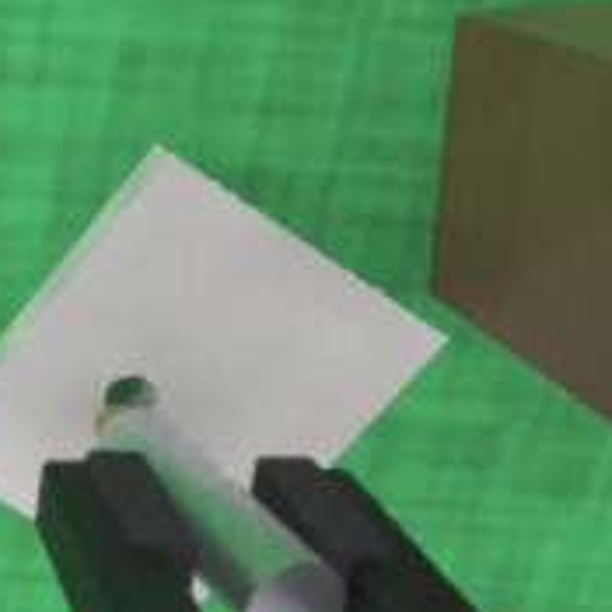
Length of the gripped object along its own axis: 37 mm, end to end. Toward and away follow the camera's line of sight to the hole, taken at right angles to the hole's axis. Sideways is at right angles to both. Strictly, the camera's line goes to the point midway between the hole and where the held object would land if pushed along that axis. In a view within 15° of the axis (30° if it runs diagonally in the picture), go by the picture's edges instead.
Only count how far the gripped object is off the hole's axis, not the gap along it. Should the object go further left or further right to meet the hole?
right
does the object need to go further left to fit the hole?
no
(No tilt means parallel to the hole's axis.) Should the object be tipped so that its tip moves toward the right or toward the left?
Its tip should move toward the right.
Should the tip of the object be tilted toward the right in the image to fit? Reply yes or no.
yes
